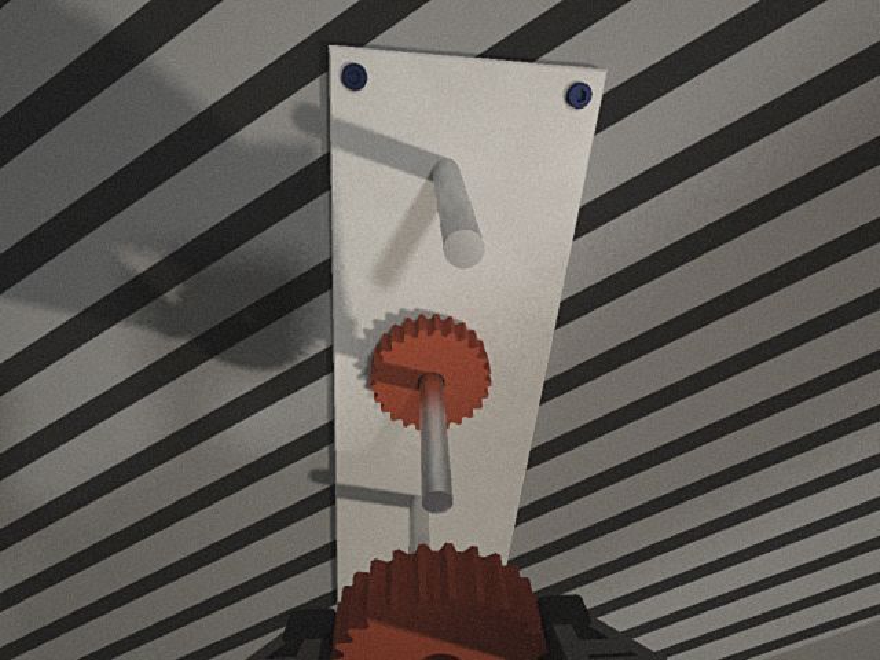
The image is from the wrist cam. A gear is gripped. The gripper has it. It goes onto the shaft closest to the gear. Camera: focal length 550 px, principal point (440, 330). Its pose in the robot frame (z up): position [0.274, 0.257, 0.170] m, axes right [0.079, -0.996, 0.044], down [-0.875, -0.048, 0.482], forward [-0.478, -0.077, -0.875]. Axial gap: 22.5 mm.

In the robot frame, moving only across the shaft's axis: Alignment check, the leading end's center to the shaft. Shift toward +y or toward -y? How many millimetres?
-y, 1 mm
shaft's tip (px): (437, 502)
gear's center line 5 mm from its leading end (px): (438, 640)
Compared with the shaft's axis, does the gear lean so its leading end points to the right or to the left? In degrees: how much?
0°
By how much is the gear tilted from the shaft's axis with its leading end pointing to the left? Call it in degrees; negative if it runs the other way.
0
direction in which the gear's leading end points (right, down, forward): [-0.04, -0.48, 0.88]
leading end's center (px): (437, 611)
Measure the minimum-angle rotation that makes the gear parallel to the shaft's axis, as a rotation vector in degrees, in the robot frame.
[0, 0, 0]
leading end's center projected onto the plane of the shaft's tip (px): (432, 506)
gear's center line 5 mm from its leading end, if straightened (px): (438, 640)
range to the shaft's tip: 11.5 cm
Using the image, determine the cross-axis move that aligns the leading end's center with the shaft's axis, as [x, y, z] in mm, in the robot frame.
[1.0, -0.9, 0.0]
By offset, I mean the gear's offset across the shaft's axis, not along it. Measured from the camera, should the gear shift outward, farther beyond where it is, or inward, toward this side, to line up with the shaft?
Inward
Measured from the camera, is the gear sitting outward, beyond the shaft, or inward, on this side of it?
Outward
